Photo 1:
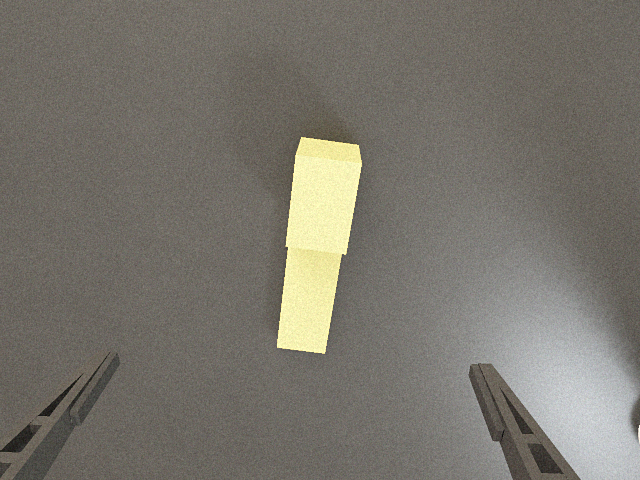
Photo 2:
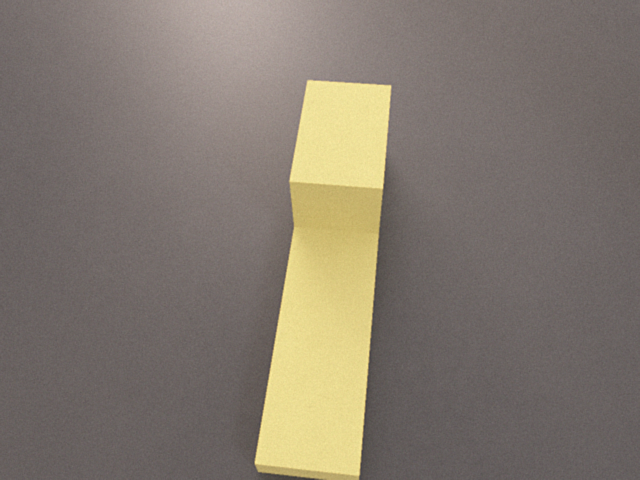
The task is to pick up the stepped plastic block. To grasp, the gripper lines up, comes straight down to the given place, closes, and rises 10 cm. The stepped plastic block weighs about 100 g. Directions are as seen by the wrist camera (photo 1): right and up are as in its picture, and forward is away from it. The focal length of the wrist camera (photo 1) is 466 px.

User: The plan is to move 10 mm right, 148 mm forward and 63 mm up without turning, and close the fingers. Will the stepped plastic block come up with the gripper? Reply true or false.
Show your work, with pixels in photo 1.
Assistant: Open fingertips: [242, 189] and [404, 193]
Their height above the table: 16 mm
Way in: clear.
The fingers overlap it by 25 mm from their tips.
Width at the pads: 34 mm
Once gripped, the pads press on it about 5° from head-on.
Weight: about 100 g
Center of mass: [318, 228], 24 mm horizontally from the middle of where it's gripped
The pads can hold that.
Answer: true
